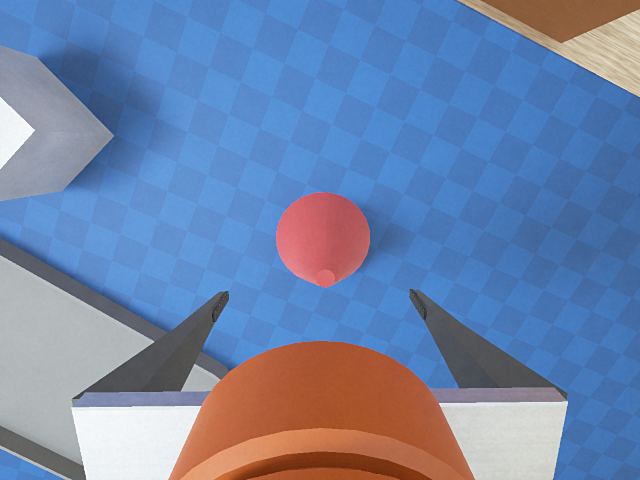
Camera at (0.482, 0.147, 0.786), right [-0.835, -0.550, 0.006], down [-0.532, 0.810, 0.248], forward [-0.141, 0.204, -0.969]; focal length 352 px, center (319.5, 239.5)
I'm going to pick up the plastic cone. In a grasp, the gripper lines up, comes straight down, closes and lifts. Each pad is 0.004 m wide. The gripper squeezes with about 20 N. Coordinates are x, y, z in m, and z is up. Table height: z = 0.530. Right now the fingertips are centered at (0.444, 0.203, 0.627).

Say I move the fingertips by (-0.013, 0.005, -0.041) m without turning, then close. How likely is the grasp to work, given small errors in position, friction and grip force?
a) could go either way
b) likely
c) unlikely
c

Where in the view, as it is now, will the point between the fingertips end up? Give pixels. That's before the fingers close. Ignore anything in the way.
(333, 284)

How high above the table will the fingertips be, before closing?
0.056 m

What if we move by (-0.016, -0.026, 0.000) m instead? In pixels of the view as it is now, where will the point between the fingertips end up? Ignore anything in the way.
(376, 269)

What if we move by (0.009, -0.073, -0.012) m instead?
(388, 152)

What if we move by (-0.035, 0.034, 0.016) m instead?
(342, 400)

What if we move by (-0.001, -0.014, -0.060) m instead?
(332, 240)
